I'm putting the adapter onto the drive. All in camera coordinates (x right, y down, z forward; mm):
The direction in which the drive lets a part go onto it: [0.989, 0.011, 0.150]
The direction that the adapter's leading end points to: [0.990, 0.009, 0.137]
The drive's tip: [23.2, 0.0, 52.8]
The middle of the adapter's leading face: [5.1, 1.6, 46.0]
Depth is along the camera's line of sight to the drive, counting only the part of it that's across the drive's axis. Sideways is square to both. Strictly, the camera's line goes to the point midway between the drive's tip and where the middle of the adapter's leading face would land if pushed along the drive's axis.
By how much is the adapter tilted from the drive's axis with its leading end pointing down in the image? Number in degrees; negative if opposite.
-0.1
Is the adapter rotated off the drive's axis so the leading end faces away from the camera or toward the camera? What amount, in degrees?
0.8° toward
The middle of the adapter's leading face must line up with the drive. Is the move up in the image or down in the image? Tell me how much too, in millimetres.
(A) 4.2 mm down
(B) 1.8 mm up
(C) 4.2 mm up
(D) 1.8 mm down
B
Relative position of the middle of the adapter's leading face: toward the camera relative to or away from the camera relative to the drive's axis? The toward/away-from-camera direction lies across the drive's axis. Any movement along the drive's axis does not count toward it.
toward
